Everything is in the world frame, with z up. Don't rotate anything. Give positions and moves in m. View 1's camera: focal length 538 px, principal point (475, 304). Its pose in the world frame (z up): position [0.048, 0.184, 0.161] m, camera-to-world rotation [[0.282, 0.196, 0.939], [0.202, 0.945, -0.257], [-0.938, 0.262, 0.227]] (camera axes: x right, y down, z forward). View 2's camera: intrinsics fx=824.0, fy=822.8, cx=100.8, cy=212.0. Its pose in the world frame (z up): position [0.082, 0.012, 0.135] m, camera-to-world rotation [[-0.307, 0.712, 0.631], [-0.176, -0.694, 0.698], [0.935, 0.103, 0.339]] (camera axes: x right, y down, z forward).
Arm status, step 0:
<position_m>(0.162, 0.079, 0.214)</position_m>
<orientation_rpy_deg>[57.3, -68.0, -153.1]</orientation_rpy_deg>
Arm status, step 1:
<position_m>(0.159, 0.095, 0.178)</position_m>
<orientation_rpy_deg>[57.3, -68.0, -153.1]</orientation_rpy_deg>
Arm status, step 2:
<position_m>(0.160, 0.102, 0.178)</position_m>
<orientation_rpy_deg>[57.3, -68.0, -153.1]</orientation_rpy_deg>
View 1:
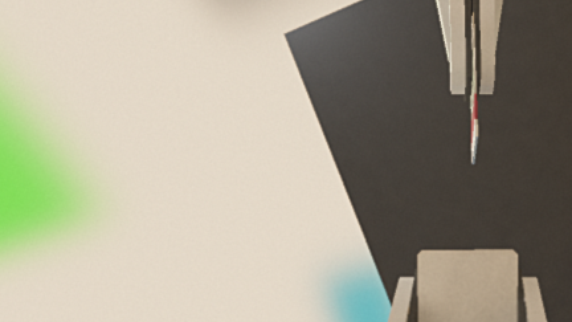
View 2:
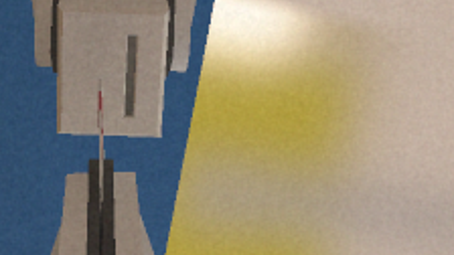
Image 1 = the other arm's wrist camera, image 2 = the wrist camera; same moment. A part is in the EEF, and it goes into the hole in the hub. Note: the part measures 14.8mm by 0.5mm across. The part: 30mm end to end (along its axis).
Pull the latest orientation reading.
[57.3, -68.0, -153.1]
